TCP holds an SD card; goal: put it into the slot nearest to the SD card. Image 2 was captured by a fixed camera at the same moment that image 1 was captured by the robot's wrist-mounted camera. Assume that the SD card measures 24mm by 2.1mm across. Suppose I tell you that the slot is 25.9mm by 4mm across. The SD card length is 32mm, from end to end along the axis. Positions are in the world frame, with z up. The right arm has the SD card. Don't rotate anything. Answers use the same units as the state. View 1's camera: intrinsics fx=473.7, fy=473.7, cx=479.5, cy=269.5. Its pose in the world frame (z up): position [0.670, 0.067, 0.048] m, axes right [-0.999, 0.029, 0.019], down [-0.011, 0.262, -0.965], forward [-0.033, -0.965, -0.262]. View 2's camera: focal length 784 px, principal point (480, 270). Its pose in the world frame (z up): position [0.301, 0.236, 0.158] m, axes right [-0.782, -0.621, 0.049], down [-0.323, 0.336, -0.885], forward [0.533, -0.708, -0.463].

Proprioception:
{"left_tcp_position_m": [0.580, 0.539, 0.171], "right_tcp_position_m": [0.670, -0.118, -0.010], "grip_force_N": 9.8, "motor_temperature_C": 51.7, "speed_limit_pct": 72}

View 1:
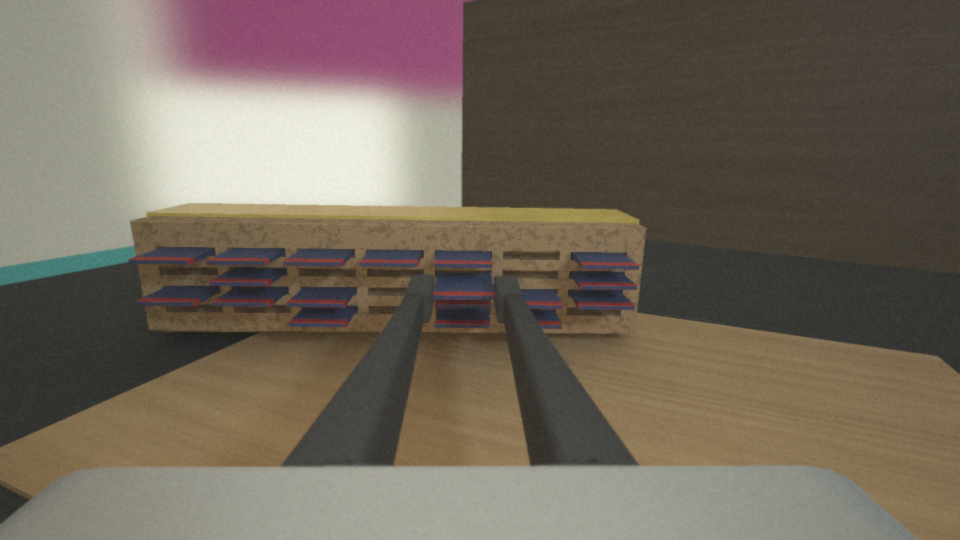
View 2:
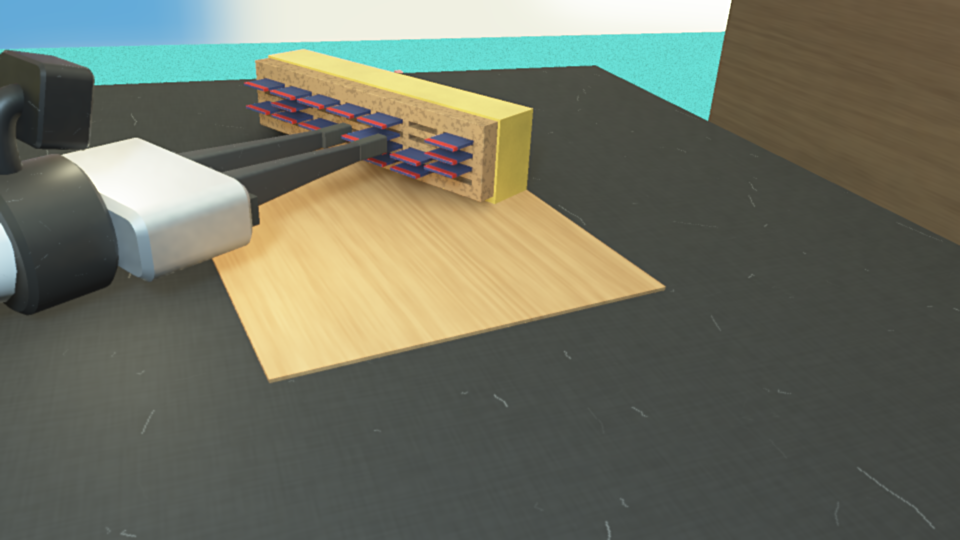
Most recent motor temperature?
51.7 C
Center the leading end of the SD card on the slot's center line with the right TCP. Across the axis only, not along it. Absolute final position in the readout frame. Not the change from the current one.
[0.670, -0.118, -0.010]
